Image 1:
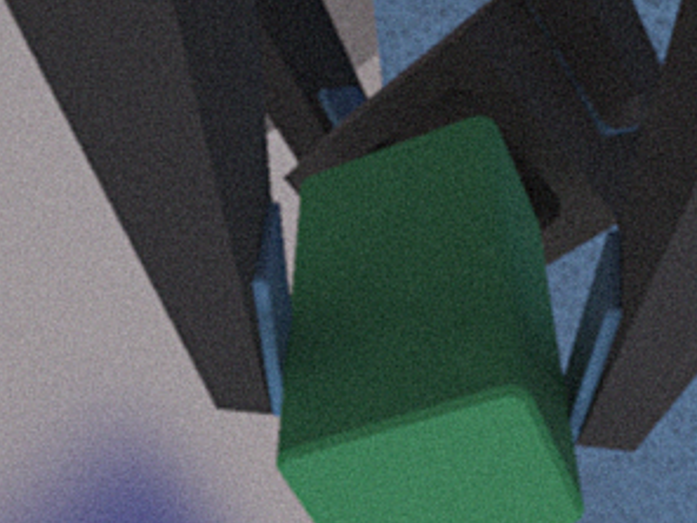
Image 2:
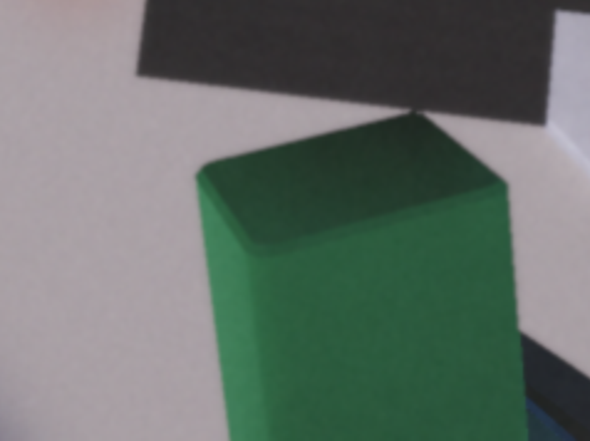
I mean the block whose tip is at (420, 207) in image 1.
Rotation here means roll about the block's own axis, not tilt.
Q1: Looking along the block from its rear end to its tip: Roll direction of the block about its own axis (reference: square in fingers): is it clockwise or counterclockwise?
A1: Counterclockwise
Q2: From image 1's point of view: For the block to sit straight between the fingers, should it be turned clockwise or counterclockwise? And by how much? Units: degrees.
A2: Clockwise, 25°
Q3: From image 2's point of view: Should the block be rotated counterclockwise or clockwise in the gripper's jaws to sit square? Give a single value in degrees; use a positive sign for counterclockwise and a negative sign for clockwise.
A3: 25
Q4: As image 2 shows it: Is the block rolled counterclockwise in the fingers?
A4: No
